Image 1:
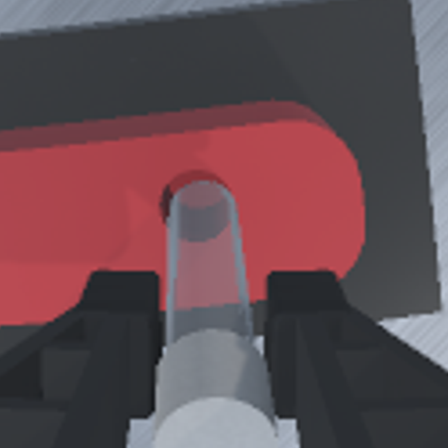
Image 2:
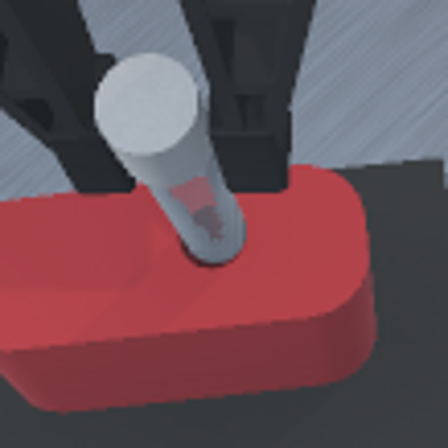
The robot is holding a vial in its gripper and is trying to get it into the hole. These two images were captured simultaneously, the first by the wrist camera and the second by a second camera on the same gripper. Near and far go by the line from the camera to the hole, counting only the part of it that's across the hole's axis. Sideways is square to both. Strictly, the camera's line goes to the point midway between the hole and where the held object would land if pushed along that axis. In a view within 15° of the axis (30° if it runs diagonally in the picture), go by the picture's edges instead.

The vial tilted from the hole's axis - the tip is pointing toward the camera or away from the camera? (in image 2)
Away

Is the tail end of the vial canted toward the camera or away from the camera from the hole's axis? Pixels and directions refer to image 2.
Toward

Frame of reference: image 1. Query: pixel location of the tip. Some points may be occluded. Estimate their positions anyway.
(203, 210)

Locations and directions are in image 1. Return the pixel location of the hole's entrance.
(196, 206)

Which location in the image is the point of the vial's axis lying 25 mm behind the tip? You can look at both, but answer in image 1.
(206, 280)

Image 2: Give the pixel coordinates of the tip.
(216, 233)

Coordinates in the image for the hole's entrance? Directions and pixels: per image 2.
(212, 236)

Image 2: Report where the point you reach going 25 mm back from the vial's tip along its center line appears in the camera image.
(194, 193)

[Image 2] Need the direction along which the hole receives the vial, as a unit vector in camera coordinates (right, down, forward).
[0.00, 0.34, 0.94]

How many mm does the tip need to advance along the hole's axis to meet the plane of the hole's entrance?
2.1 mm

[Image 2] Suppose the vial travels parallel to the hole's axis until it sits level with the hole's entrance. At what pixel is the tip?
(218, 238)

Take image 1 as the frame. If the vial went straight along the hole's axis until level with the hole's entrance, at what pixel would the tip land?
(203, 208)

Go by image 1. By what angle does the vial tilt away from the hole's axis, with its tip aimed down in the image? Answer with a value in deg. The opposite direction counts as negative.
-11

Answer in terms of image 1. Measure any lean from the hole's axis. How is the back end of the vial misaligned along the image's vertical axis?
Tilted down
